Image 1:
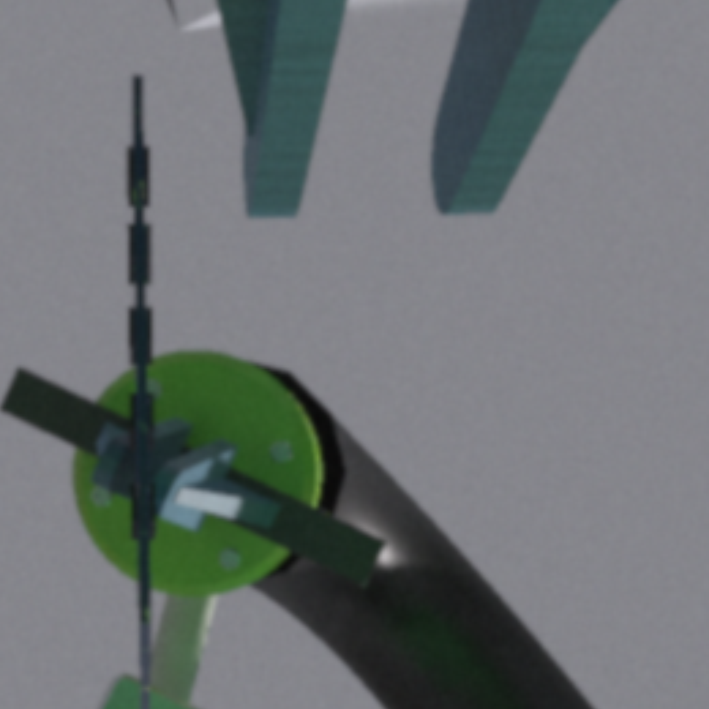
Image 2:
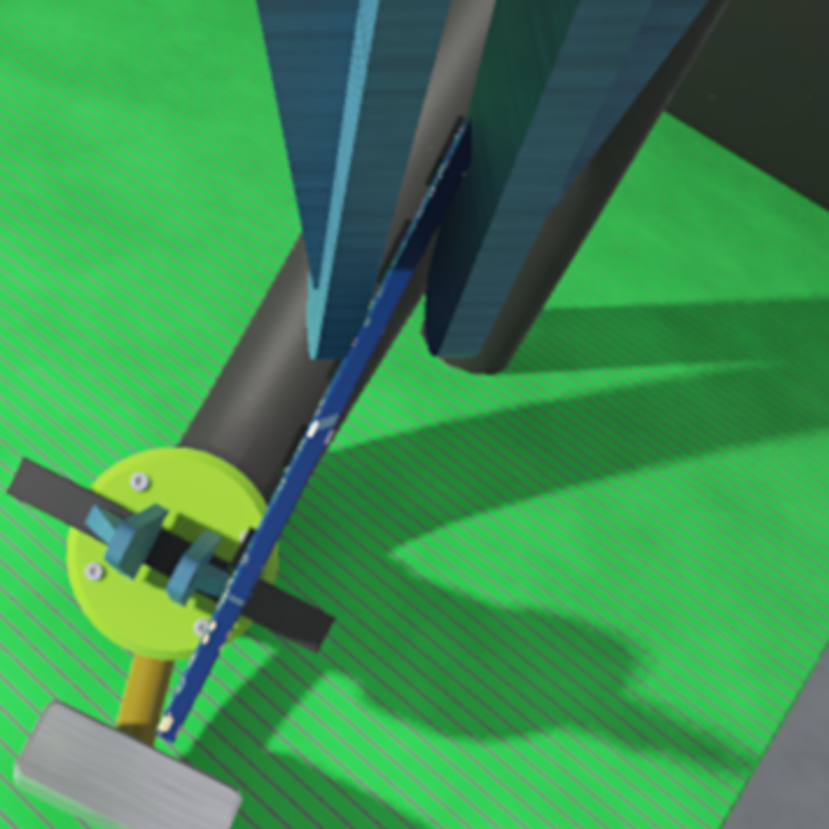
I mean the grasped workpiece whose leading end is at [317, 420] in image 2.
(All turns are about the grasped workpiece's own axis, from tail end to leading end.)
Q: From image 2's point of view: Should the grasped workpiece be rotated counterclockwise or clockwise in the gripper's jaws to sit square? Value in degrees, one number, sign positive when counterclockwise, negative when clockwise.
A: +28

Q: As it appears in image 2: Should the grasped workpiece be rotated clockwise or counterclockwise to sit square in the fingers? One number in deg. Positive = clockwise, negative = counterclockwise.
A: -28

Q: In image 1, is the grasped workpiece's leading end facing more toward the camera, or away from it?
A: Toward
